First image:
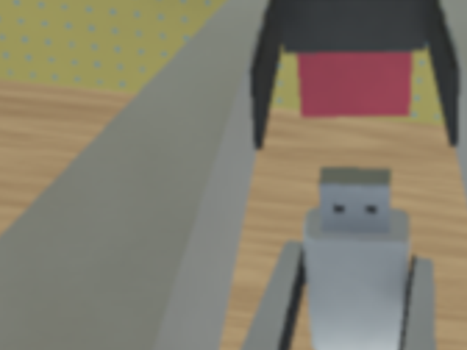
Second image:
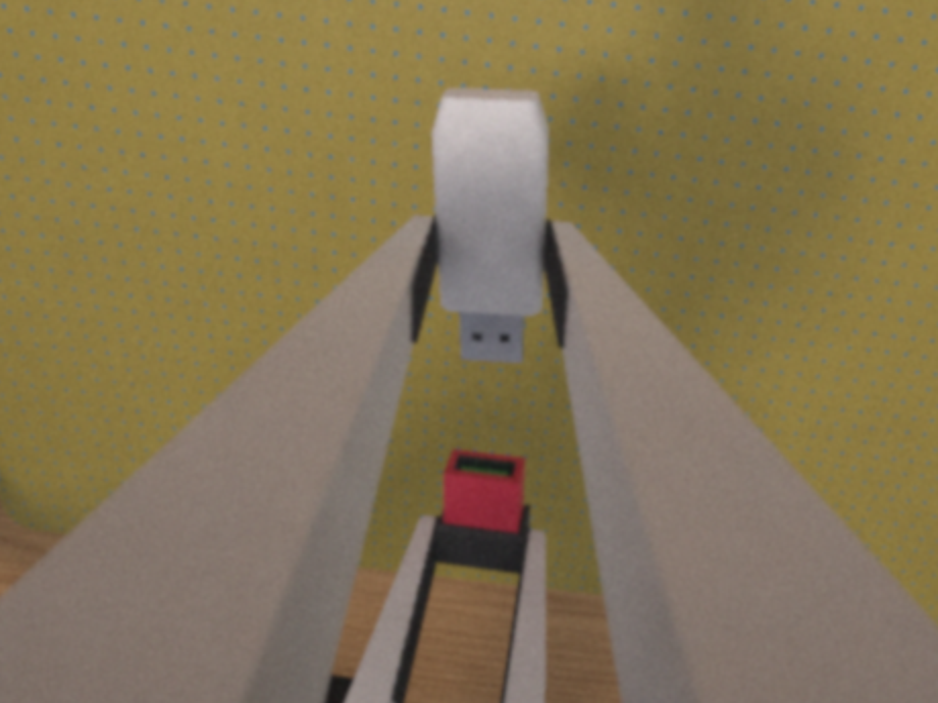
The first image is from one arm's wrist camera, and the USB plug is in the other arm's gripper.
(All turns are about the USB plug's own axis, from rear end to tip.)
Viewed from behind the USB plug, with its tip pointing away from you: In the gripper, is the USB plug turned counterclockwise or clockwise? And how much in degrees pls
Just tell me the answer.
Clockwise, 5.7°
